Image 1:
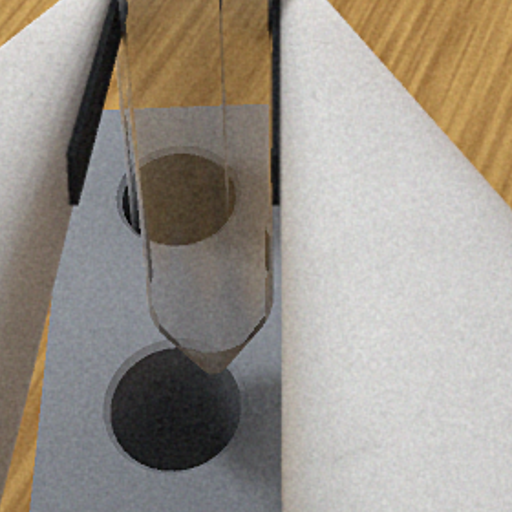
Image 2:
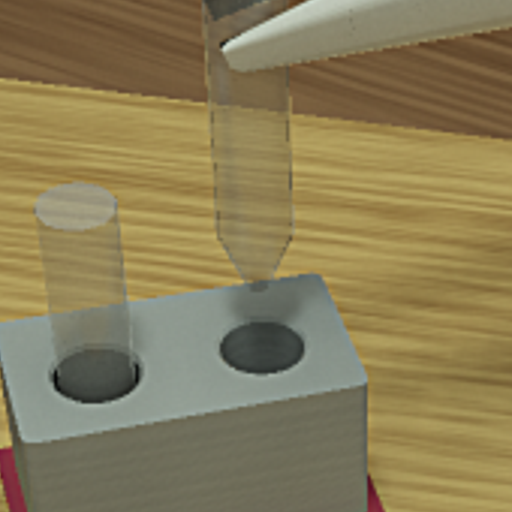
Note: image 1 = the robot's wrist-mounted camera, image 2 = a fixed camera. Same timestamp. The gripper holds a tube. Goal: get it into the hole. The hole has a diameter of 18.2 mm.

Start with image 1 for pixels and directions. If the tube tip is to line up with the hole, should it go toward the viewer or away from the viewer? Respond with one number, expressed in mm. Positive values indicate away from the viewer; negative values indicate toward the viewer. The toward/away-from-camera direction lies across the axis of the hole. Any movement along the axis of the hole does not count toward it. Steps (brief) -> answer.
Image 1: leading end at x=213, y=360, hole at x=175, y=403
Image 2: leading end at x=257, y=286, hole at x=261, y=344
Let g be the gap along the axis, d the offset away from image 1's camera, and s the offset to the right in image 1
s ≈ 5.5 mm
In image 1 it looks 4.6 mm out along the axis: 0.51 g + 0.86 d - 0.02 s = 4.6
In image 2 it looks 12.3 mm out along the axis: 0.78 g - 0.18 d + 0.6 s = 12.3
Solving: g = 11.3 mm, d = -1.2 mm
=> +1.2
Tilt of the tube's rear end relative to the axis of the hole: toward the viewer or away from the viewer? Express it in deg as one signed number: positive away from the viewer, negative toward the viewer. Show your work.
If it were straight, the tube would be seen about 32° from end-on
It's seen about 32° from end-on
Its rear end leans 32 - 32 = 0°
=> 0
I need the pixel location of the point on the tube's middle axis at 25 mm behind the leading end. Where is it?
x=208, y=242
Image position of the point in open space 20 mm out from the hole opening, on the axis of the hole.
x=168, y=317
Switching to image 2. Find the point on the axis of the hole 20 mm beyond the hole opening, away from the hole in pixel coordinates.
x=258, y=269
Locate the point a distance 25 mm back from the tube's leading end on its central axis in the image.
x=253, y=188
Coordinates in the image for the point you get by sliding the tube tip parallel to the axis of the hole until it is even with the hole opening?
x=259, y=328
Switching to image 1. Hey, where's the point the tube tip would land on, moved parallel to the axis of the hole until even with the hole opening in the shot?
x=216, y=407
